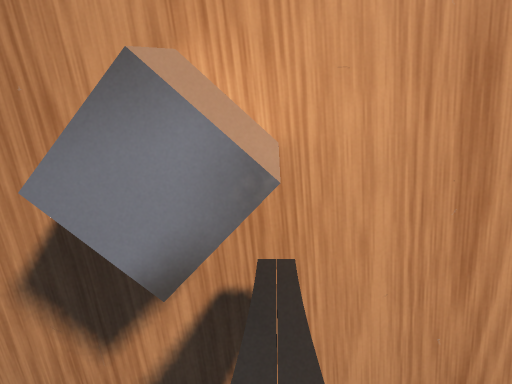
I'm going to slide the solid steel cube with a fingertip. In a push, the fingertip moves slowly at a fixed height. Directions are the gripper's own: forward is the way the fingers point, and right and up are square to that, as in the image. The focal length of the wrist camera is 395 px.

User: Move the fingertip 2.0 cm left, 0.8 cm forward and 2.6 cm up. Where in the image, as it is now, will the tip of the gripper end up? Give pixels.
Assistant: (206, 193)

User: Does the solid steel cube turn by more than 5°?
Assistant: No.

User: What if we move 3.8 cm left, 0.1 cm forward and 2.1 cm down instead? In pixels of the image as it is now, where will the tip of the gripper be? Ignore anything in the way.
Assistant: (166, 313)

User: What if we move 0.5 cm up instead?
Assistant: (276, 262)
